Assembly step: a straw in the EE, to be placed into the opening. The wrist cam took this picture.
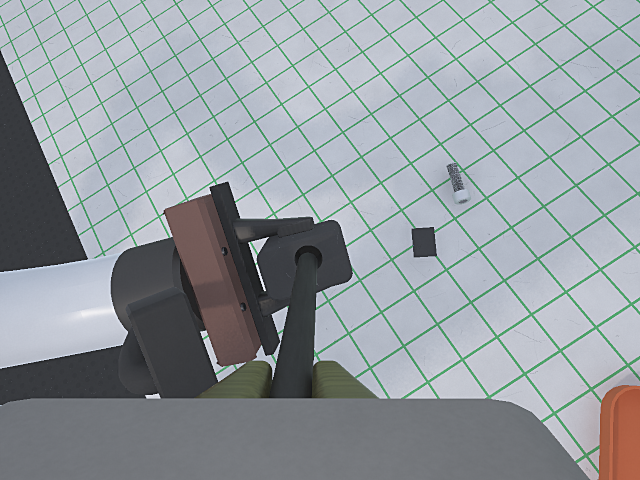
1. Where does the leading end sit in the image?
(307, 262)
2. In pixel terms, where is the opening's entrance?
(308, 258)
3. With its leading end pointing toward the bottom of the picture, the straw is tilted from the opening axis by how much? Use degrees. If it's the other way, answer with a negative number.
0
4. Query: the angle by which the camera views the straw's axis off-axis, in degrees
15
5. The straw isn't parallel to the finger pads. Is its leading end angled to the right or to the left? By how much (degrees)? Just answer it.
0°
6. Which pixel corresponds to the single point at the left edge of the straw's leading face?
(298, 262)
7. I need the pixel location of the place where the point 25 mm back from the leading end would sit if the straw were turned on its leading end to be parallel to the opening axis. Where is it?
(306, 276)
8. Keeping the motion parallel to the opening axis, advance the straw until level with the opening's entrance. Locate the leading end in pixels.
(308, 258)
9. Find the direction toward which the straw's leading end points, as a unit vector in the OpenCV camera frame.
[0.00, -0.21, 0.98]
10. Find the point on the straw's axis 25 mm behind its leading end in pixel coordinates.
(306, 276)
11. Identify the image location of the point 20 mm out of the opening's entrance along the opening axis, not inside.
(307, 269)
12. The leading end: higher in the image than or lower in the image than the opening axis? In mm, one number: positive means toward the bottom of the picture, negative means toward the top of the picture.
0.0
